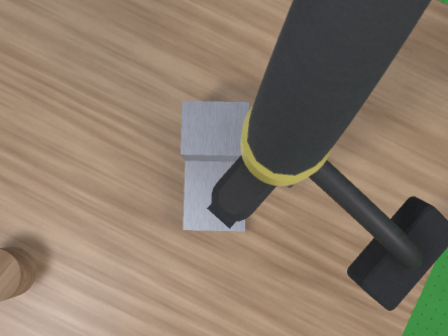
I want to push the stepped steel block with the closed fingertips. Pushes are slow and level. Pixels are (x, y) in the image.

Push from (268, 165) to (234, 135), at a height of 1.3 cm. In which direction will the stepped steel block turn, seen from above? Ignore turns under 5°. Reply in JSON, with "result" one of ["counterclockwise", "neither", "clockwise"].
{"result": "counterclockwise"}
